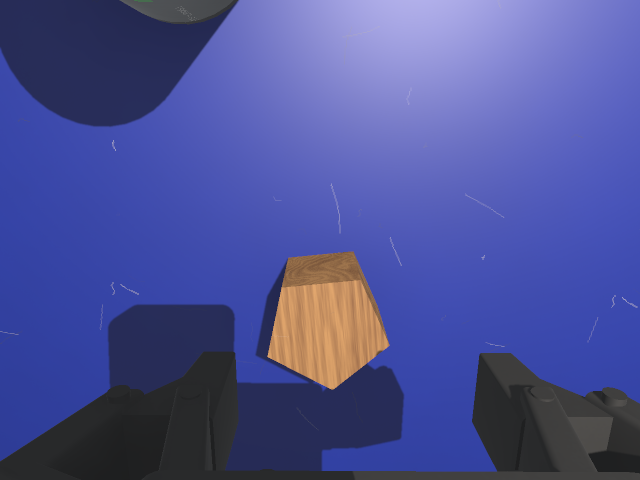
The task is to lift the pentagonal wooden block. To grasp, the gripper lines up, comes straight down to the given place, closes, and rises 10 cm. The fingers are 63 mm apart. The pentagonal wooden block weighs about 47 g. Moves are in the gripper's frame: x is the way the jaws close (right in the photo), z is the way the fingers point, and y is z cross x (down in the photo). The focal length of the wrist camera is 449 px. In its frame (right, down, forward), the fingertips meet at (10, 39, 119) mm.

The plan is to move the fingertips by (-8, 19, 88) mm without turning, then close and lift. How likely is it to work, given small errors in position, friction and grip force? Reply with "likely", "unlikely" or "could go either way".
likely

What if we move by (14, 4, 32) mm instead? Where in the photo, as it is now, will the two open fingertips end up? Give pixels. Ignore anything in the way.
(295, 343) and (483, 344)

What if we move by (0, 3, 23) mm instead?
(250, 353) and (450, 354)

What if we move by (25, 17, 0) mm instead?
(329, 442) and (559, 443)
